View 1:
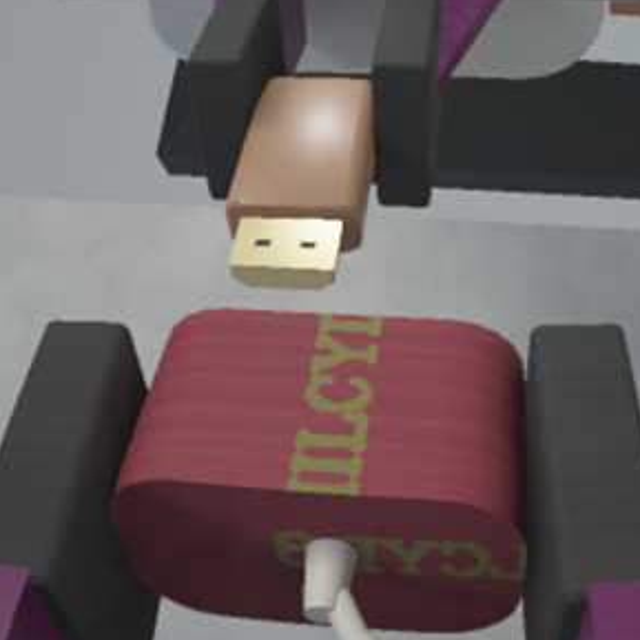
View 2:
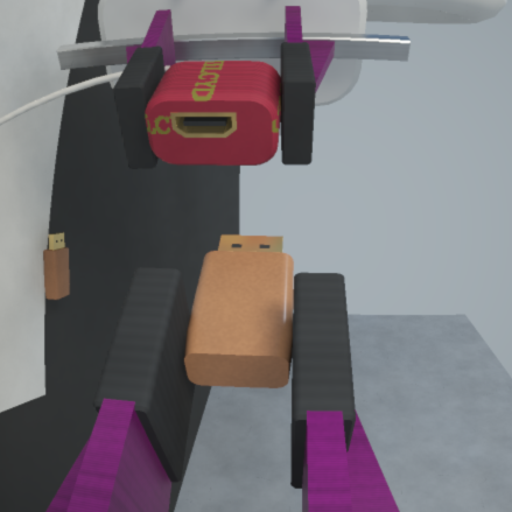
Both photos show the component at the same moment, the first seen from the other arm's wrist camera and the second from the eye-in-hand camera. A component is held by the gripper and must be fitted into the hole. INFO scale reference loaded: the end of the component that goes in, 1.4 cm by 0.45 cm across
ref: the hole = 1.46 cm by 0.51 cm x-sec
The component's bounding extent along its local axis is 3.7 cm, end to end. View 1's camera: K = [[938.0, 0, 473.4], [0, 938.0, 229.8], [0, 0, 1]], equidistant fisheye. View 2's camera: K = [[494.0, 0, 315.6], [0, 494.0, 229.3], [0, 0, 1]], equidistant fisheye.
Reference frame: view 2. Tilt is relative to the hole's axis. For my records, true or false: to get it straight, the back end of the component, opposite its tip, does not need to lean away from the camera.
False
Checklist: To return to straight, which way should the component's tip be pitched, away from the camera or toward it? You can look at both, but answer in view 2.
The tip should be pitched 8° toward the camera.
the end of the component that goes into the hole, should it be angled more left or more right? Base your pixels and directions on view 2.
left
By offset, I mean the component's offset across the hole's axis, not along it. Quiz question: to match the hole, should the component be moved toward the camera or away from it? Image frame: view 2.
Toward it
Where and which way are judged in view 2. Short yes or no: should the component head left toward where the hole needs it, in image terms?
Yes
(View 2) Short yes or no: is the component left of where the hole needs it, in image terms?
No
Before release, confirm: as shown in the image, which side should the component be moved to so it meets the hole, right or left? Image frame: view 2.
Left
